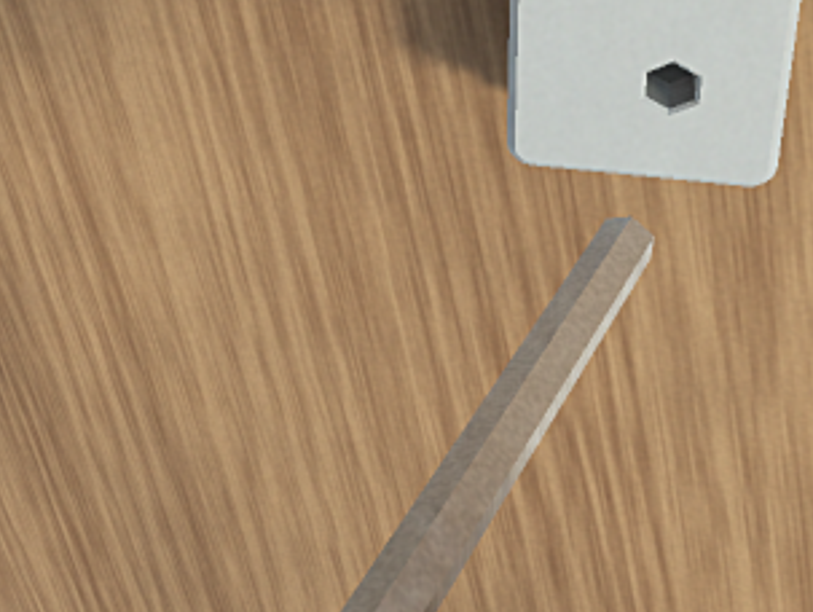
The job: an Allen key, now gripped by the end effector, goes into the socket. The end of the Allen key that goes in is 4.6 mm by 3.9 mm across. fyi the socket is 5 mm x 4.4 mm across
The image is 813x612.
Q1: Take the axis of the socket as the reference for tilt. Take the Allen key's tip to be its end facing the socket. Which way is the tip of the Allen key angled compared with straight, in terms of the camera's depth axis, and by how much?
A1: Toward the camera, 1.9°

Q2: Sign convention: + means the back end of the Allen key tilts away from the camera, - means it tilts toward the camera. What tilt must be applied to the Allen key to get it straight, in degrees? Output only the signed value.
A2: -1.9

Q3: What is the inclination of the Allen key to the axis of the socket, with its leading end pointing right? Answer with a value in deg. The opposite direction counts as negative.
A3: 18.3

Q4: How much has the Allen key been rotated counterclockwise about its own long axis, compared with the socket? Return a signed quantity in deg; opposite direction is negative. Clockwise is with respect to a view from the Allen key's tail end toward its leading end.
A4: -4.3

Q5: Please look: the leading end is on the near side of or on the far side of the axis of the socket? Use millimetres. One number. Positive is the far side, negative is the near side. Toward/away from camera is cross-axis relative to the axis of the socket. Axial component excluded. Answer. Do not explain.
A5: 3.0

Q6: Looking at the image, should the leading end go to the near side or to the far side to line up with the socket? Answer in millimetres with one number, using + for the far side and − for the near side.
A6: -3.0

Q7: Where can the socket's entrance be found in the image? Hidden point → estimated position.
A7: x=670, y=88

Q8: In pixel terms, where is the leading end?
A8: x=629, y=236

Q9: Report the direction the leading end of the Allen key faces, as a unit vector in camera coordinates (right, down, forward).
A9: [0.58, -0.44, 0.69]

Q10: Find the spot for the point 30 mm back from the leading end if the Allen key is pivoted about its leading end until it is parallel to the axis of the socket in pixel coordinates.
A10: x=614, y=534

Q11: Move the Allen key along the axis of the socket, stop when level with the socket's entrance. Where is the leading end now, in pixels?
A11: x=635, y=114
